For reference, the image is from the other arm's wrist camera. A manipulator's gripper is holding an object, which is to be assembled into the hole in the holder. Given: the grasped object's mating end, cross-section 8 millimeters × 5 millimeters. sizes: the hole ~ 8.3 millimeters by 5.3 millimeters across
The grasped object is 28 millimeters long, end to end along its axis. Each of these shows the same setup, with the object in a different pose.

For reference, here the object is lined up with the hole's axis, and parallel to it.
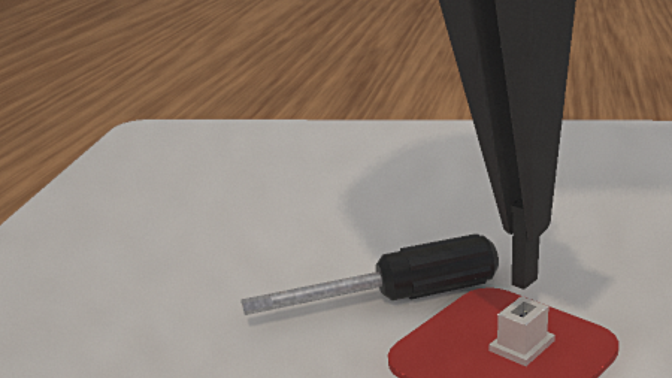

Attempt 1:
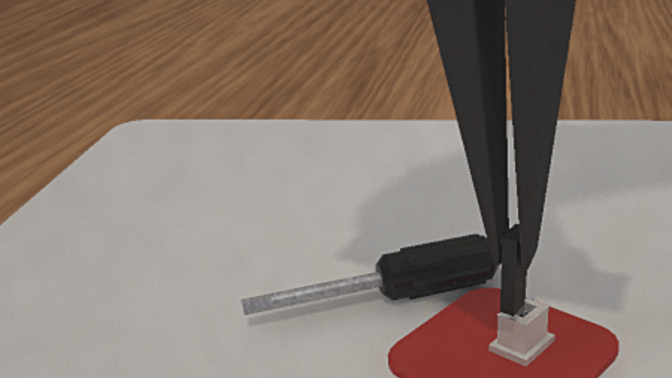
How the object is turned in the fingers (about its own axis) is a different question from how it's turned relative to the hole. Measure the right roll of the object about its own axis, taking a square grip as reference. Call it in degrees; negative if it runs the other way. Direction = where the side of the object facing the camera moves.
-10
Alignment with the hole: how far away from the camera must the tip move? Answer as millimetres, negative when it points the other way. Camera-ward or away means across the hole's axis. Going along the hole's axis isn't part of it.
6

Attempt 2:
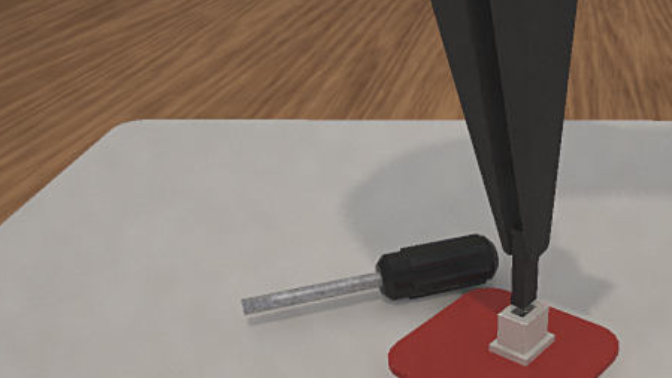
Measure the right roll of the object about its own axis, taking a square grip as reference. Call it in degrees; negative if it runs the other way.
0
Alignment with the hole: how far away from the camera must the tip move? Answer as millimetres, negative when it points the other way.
0

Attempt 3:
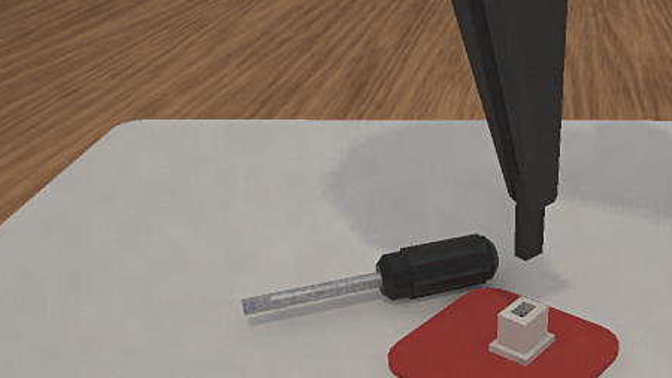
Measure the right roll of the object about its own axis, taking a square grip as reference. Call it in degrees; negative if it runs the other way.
10
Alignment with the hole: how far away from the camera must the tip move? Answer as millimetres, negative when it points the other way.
-1

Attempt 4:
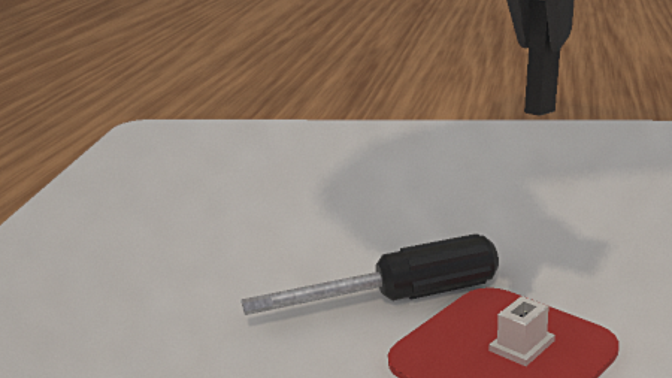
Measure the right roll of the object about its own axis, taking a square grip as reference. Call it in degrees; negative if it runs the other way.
-9
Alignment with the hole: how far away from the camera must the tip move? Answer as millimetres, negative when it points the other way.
5

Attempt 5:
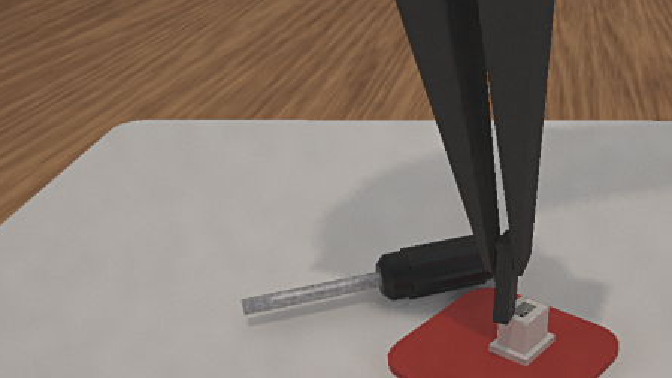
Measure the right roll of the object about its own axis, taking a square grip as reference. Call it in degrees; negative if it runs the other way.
0
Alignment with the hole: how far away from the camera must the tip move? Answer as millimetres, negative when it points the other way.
12

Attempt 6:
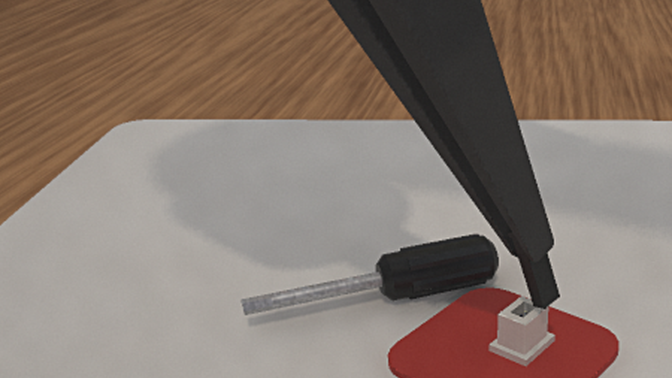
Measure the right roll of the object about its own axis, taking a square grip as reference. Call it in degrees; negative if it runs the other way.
4

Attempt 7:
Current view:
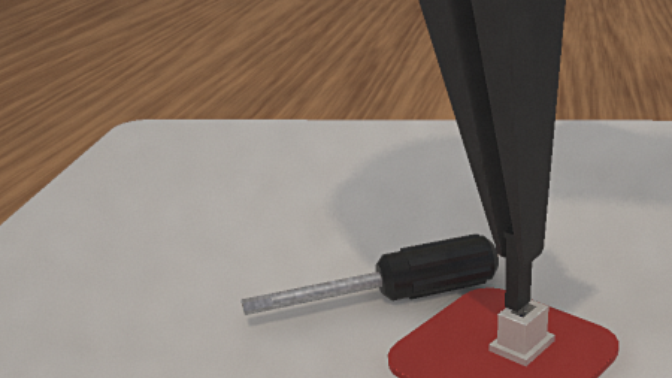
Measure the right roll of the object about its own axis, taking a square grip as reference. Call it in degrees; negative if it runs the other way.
6
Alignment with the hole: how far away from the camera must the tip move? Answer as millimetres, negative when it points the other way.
-2
